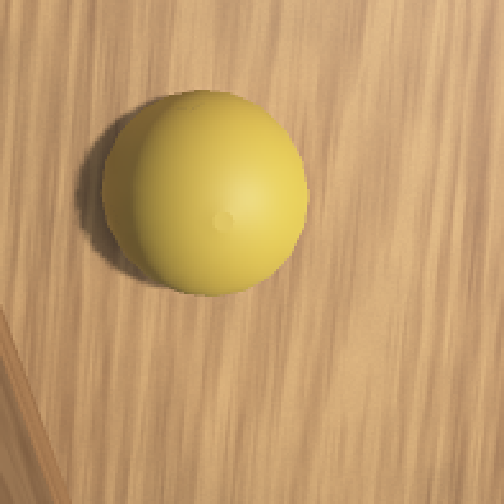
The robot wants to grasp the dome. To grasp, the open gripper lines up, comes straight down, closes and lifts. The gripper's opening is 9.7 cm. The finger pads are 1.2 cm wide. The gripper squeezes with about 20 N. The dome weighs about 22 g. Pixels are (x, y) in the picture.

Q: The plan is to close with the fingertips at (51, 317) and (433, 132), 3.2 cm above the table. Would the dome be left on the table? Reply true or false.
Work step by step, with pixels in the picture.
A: Way in: clear.
Between the pads: nothing. They close 0.6 cm short of it.
Answer: true
